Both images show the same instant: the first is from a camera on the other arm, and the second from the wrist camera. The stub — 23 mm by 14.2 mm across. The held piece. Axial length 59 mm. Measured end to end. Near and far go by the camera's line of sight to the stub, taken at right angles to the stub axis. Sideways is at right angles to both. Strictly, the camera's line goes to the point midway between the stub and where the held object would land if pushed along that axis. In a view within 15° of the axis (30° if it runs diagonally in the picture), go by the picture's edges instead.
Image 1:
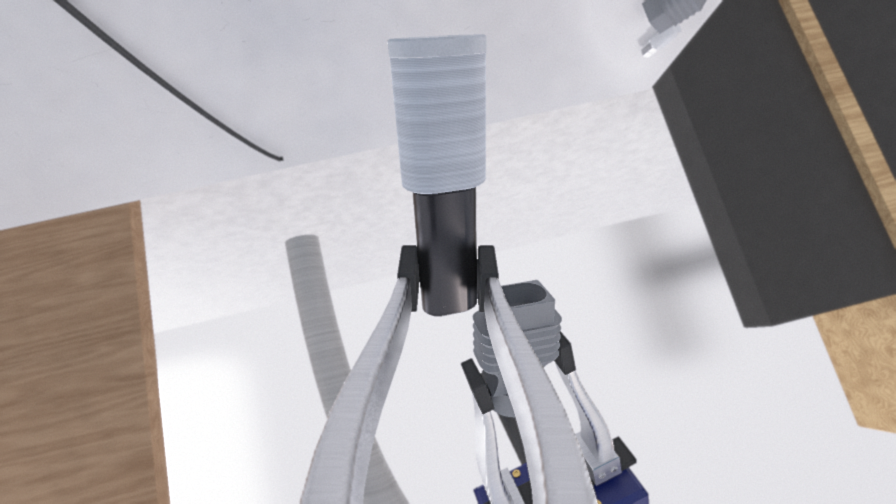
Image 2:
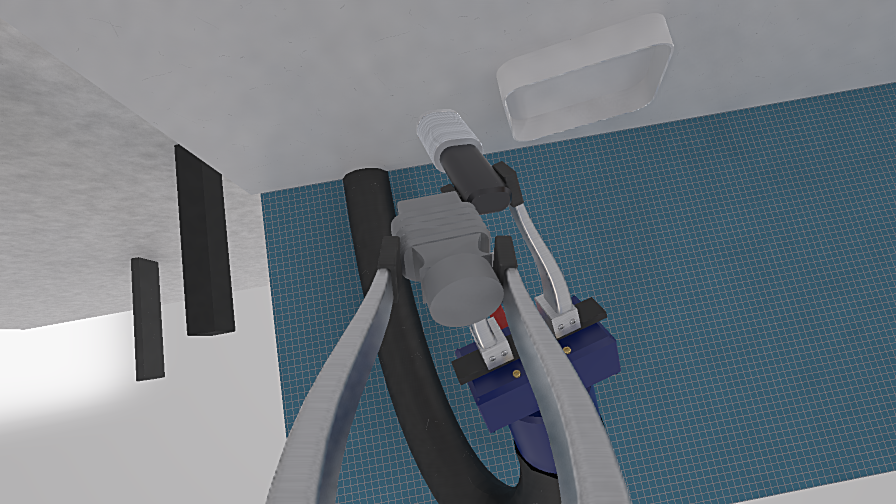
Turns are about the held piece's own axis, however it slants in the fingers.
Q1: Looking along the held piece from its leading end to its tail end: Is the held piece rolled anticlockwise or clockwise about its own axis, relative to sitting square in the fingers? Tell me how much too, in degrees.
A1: Clockwise, 3°
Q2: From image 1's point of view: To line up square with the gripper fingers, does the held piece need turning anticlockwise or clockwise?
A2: Anticlockwise
